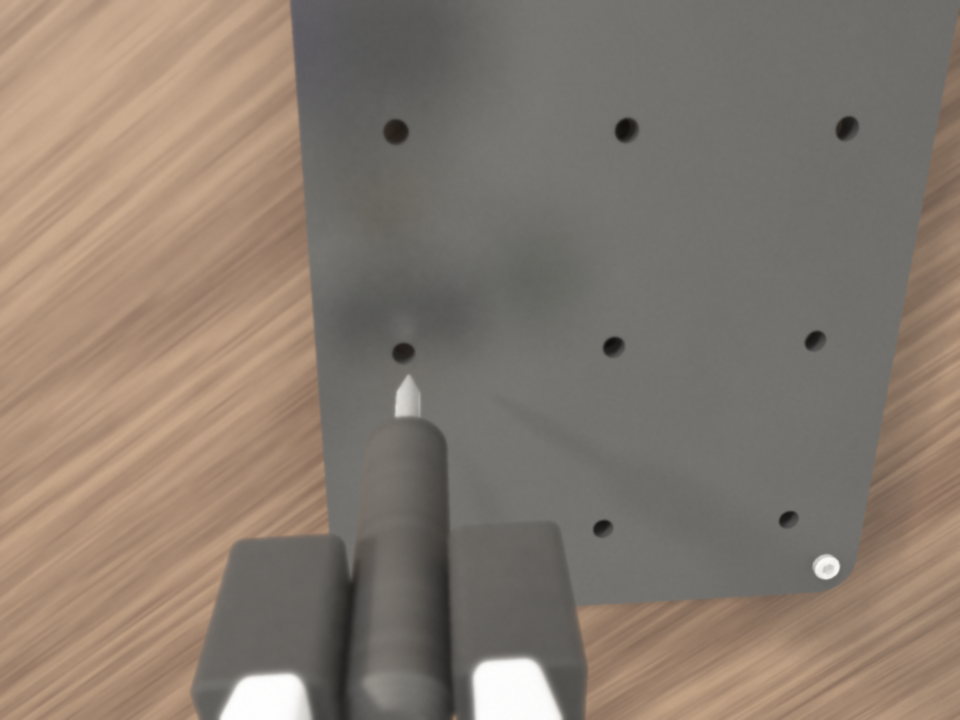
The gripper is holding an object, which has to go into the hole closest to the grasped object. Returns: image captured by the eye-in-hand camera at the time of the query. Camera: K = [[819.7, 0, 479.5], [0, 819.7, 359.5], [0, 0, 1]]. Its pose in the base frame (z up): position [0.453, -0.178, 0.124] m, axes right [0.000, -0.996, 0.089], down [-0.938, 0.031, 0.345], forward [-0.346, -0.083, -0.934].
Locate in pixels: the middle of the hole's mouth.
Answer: (403, 353)

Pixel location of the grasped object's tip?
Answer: (409, 376)

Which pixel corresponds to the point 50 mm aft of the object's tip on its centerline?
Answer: (397, 692)

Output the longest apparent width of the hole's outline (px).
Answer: 23 px

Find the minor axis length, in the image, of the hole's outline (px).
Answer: 22 px

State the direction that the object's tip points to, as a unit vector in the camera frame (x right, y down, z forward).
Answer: [-0.05, -0.52, 0.85]

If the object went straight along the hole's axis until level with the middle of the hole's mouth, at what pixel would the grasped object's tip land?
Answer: (408, 356)

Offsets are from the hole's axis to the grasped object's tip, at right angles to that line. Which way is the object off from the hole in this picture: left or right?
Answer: right

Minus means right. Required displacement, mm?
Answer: 0.7 mm

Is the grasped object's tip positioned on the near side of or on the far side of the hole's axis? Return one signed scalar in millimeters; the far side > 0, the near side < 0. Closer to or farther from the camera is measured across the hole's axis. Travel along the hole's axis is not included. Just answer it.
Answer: 0.4

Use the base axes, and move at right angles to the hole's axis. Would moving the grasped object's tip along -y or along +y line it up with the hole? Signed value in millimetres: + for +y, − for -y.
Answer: 0.7

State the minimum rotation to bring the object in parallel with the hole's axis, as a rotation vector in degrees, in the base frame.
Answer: [2, 11, 0]

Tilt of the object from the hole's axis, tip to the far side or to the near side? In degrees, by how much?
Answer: Near side, 11.1°

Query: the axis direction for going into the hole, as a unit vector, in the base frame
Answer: [0.00, 0.00, -1.00]

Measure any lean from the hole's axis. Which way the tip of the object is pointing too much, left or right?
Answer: It points too much to the right.

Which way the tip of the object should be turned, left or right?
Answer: It should be turned to the left.

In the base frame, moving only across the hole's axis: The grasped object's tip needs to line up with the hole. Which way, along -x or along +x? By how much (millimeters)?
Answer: +x, 0.5 mm

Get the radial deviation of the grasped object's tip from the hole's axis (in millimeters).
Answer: 0.8 mm
